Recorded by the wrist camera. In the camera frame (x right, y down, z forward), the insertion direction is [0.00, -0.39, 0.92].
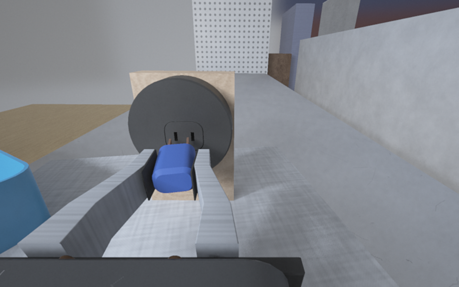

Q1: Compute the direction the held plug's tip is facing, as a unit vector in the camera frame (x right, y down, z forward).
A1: [-0.17, -0.49, 0.85]

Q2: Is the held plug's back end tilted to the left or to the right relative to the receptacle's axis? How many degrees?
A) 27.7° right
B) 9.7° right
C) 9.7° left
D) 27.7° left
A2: B

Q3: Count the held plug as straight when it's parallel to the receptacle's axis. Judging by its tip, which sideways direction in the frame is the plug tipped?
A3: Left

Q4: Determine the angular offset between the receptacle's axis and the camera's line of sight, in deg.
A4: 25.5

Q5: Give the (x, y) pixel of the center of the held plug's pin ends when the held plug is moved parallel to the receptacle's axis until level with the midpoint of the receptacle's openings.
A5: [180, 139]

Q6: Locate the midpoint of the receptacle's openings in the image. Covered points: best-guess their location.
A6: [184, 136]

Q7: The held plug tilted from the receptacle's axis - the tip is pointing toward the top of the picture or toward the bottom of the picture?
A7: up

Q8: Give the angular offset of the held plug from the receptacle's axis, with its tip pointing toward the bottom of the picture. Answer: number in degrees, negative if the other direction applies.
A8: -7.2

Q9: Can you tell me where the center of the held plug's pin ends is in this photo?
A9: [179, 141]

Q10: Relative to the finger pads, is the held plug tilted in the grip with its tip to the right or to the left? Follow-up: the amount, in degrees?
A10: 9.7° left

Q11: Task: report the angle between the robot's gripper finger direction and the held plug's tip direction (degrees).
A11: 9.8

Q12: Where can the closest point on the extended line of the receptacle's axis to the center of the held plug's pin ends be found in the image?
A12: [183, 138]

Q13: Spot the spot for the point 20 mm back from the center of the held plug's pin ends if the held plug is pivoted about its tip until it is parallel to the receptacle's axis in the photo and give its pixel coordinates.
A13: [171, 153]
